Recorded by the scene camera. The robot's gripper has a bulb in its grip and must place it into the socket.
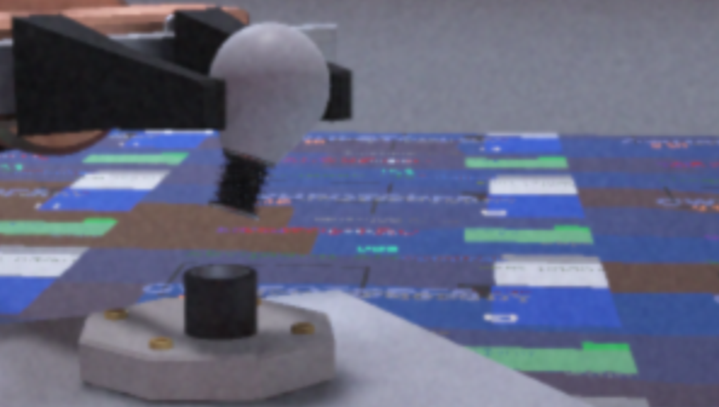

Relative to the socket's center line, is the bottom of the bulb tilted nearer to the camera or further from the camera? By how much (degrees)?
11.2 deg nearer

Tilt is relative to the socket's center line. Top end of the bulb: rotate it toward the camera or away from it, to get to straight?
Toward

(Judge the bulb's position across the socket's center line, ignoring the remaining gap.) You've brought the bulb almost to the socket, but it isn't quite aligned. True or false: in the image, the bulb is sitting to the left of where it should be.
False

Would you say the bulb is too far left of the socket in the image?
No

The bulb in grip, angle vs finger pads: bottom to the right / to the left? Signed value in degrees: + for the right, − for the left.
-20.0

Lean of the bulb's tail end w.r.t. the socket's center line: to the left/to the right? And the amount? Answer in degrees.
16.8 deg right

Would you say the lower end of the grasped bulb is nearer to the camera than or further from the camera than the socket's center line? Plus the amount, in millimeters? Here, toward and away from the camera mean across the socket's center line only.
Unclear from this view: somewhere between 11 mm nearer and 0 mm. A closer look or another angle would help.
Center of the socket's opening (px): x=220, y=271
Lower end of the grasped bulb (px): x=233, y=212
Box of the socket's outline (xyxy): [191, 265, 249, 277]
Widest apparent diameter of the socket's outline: 58 px
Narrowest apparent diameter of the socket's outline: 12 px
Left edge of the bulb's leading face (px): x=206, y=204
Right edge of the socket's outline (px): x=249, y=271
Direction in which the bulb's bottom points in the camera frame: [-0.28, 0.95, 0.15]
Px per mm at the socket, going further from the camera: 1.0
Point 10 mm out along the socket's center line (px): x=219, y=224
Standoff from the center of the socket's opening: 13 mm
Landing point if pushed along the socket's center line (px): x=234, y=273
